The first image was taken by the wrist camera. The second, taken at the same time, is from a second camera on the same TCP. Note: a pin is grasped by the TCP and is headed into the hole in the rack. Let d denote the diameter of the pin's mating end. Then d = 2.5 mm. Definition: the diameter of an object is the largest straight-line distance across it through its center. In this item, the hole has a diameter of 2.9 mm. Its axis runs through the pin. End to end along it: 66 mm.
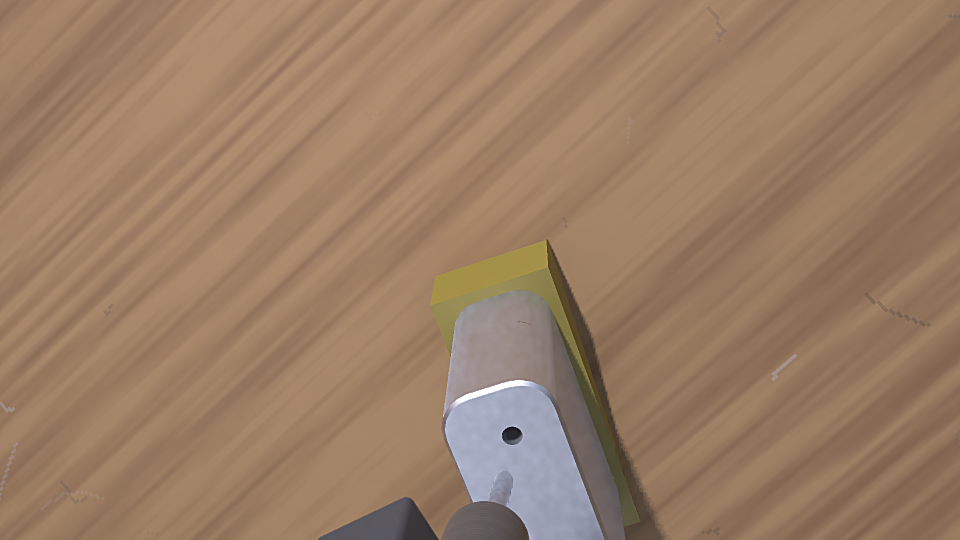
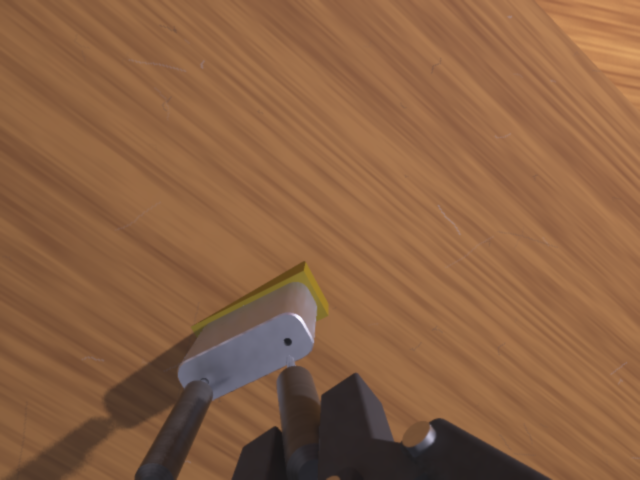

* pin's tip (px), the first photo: (507, 470)
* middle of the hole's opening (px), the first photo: (512, 435)
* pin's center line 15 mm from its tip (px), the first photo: (494, 515)
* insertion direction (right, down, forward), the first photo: [0.03, -0.35, 0.94]
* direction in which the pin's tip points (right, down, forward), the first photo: [0.13, -0.19, 0.97]
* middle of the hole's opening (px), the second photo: (287, 342)
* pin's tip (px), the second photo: (289, 356)
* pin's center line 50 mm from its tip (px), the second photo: (305, 432)
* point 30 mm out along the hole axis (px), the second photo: (277, 386)
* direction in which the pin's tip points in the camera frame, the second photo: [-0.13, -0.10, 0.99]
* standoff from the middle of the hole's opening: 12.4 mm
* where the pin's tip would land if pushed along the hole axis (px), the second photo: (292, 339)
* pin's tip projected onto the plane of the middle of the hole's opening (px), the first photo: (507, 425)
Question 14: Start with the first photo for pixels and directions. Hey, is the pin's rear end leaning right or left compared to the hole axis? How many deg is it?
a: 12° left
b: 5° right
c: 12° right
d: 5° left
d
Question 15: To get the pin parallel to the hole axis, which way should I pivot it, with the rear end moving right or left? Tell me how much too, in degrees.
right, 5°
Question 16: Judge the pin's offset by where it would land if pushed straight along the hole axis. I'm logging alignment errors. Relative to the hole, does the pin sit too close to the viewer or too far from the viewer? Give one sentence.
It sits too close to the viewer.
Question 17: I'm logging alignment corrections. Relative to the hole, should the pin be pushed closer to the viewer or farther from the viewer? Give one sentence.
It should be pushed farther from the viewer.
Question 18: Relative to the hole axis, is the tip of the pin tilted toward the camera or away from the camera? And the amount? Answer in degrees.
away, 10°
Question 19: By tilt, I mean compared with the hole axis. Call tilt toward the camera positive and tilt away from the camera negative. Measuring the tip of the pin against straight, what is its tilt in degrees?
-10°
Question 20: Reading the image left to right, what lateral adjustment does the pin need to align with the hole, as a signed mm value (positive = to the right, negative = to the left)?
+0.6 mm
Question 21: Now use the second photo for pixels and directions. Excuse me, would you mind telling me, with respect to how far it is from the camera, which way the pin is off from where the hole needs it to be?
Too near the camera
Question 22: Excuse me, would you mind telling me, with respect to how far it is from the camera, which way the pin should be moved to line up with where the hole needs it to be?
Farther from the camera
